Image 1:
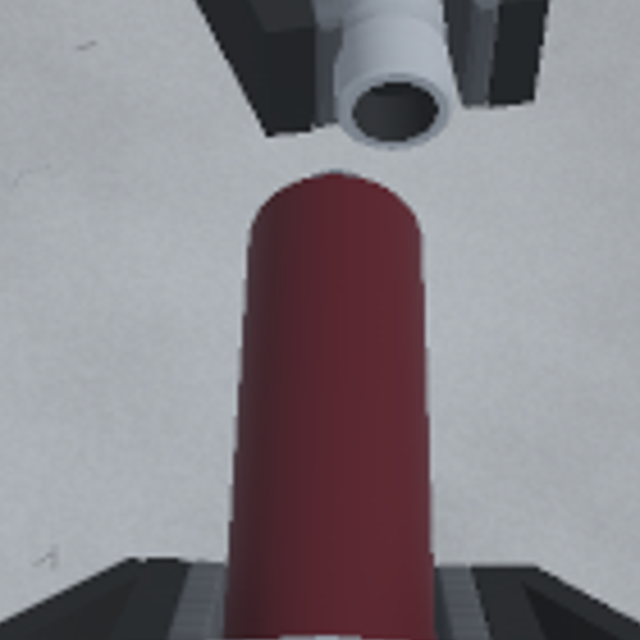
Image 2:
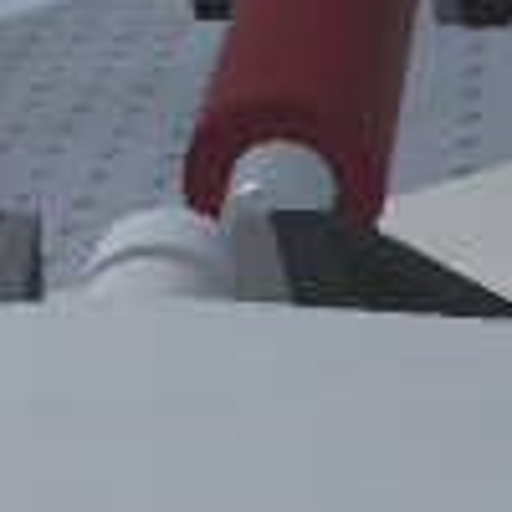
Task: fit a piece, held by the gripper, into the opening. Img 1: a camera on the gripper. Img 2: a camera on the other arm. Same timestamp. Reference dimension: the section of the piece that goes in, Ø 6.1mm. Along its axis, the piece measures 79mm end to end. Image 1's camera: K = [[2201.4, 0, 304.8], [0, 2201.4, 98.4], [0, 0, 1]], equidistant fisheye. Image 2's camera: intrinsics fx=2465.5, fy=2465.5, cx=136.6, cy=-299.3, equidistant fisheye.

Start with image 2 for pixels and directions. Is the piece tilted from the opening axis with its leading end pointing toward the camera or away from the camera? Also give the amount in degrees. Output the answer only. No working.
Away, 11°
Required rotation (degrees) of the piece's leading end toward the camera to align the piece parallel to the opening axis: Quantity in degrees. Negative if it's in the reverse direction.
+11
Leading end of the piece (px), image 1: (336, 202)
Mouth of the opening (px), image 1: (395, 112)
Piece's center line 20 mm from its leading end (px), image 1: (333, 390)
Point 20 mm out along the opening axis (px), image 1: (413, 322)
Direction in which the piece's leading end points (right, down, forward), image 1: [0.02, -0.56, 0.83]
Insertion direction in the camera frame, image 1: [-0.03, -0.70, 0.71]
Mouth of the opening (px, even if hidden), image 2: (171, 279)
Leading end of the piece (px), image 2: (272, 229)
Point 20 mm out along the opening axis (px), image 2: (209, 157)
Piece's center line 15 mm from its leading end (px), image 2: (303, 103)
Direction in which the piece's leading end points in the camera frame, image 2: [-0.18, 0.33, -0.93]
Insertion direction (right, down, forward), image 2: [-0.13, 0.15, -0.98]
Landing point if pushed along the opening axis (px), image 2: (259, 287)
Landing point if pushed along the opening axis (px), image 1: (330, 116)
